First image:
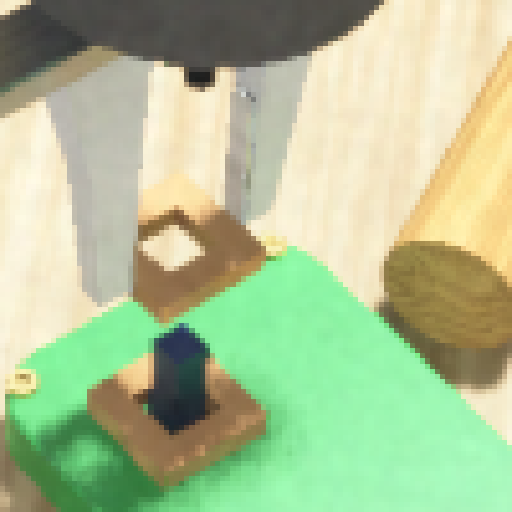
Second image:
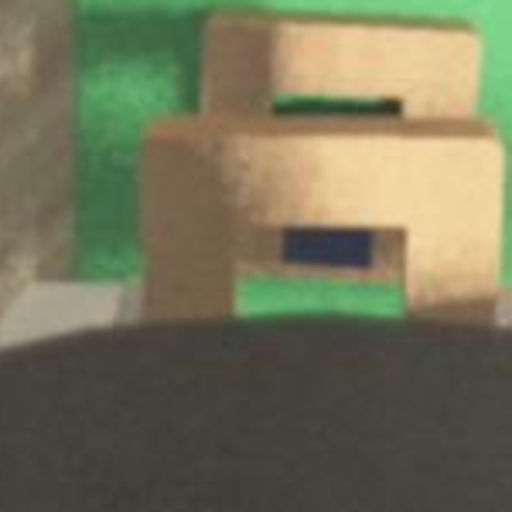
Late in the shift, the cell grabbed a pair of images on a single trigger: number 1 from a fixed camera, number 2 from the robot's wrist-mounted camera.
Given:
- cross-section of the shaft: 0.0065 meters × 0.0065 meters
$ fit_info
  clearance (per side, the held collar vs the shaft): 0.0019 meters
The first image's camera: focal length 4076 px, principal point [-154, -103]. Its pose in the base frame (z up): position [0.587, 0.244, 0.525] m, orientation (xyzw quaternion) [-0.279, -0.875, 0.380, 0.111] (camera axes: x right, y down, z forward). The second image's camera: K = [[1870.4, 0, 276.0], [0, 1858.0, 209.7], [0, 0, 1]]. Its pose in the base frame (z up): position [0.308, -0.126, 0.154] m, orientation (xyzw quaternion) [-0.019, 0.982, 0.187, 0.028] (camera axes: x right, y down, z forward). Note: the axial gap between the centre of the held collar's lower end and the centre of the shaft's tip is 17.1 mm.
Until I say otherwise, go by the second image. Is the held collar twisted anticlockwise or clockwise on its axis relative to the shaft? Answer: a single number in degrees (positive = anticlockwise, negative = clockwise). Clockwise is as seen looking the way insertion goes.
+2
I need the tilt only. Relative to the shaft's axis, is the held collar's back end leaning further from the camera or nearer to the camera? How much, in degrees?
1° nearer
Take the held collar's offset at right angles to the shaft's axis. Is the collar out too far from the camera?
No
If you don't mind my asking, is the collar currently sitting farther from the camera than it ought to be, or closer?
closer
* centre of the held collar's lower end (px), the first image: [171, 258]
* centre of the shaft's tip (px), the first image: [180, 342]
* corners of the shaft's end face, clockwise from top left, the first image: [152, 339], [184, 321], [209, 346], [177, 364]
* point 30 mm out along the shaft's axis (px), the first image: [188, 215]
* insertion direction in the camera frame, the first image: [0.02, 0.73, 0.69]
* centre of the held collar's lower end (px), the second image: [319, 277]
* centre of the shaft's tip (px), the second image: [328, 225]
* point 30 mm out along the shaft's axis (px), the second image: [309, 423]
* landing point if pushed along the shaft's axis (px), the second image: [329, 181]
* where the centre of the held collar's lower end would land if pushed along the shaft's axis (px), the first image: [167, 329]
